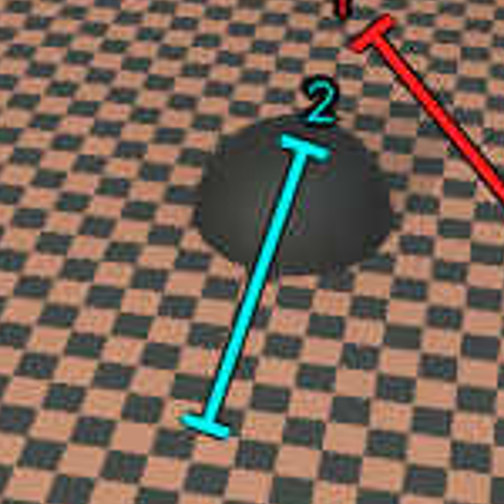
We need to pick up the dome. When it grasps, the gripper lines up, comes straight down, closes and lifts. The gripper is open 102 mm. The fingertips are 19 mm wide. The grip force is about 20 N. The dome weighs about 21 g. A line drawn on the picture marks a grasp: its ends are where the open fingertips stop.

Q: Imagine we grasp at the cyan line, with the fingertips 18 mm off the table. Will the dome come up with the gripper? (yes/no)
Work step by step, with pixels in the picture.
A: Open fingertips: (206, 426) and (303, 147)
Way in: a finger hits the dome at (297, 123).
Answer: no
